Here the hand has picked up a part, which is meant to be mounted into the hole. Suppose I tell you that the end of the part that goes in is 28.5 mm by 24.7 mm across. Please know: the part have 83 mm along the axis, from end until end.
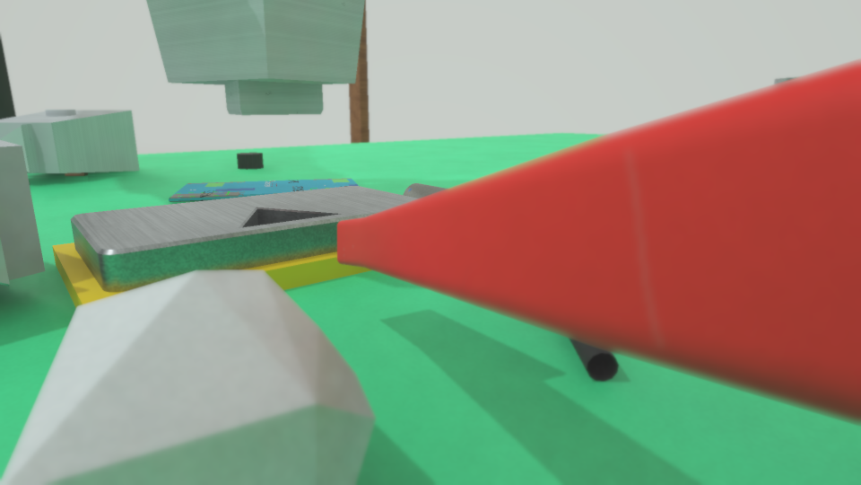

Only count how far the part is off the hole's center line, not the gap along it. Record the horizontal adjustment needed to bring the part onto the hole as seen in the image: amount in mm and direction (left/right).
2 mm right
